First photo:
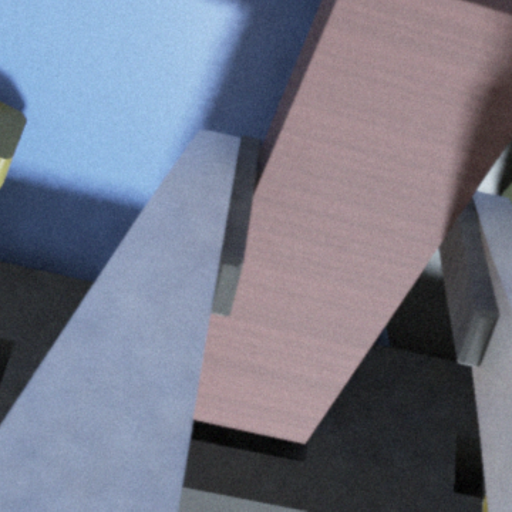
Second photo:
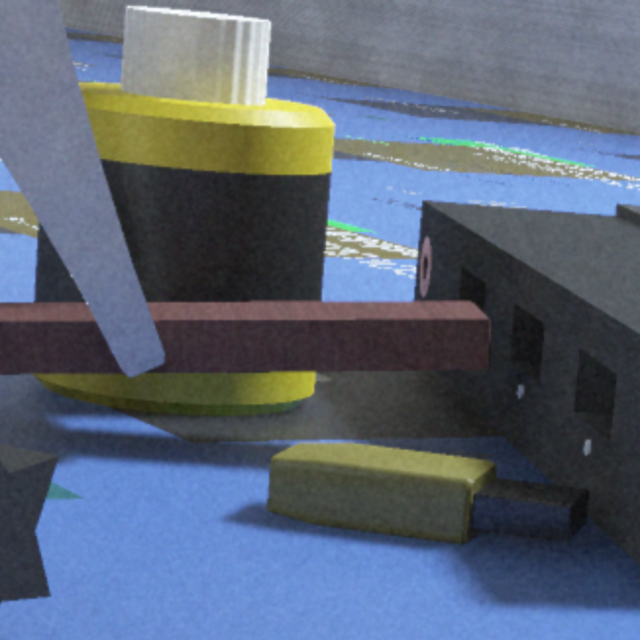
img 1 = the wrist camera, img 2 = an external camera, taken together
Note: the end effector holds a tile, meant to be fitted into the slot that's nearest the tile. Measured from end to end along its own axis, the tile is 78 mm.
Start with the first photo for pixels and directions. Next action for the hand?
Swing the tile's tail end 5 degrees towards the camera, pivoting on its tip. Move the tile 1 mm right and 1 mm away from the camera. Then push it straight in.
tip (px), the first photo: (238, 403)
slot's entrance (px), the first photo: (237, 417)
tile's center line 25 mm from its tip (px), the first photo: (289, 307)
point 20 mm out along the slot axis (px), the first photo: (264, 358)
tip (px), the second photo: (481, 334)
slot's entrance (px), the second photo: (526, 342)
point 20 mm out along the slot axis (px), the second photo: (383, 332)
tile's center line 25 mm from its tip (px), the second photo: (297, 335)
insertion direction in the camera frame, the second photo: [0.96, 0.05, 0.29]
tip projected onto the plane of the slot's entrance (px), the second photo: (528, 338)
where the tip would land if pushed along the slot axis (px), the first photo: (229, 422)
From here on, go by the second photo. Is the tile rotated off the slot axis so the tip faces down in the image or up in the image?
up
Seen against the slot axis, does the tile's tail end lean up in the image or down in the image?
down
